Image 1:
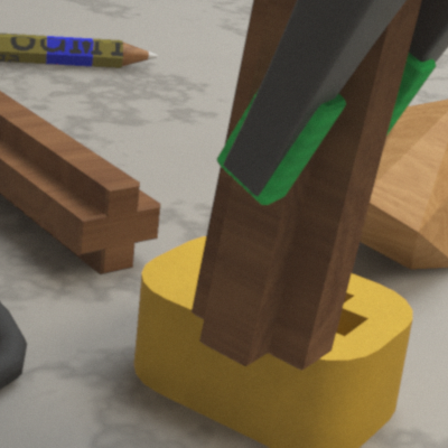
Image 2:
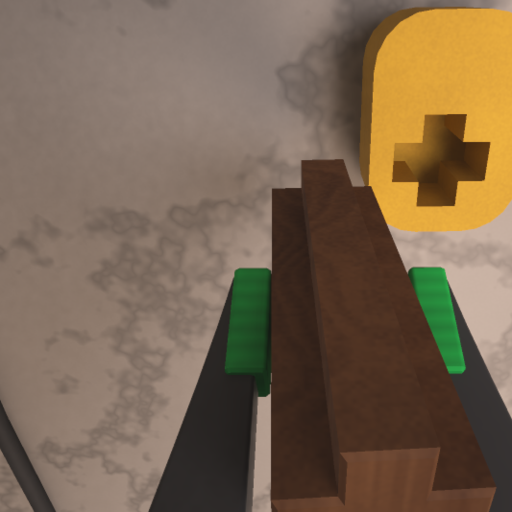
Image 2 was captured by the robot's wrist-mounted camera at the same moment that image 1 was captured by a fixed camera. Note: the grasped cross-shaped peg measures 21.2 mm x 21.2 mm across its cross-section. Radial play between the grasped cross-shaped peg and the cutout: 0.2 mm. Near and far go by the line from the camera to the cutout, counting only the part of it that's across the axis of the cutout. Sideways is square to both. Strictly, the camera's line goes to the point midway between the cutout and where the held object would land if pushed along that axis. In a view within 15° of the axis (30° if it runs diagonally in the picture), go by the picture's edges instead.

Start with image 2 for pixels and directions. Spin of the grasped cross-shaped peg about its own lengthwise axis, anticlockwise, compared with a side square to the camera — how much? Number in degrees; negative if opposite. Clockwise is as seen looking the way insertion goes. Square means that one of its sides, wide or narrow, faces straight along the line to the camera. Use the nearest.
-10
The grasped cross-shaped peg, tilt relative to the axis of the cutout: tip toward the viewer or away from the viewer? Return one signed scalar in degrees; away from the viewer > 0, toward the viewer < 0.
-5
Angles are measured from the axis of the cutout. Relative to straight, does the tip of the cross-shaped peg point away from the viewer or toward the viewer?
toward
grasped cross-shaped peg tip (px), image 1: (259, 334)
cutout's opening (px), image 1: (305, 306)
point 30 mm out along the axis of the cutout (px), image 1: (327, 153)
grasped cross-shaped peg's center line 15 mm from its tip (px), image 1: (279, 250)
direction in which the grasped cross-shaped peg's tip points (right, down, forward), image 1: [-0.18, 0.91, 0.37]
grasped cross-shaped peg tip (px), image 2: (321, 204)
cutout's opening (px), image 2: (440, 162)
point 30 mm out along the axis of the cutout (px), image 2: (483, 212)
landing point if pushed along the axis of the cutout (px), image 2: (319, 192)
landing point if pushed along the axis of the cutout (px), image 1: (254, 378)
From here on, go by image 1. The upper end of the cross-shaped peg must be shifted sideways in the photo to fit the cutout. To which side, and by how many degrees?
Left, 5°
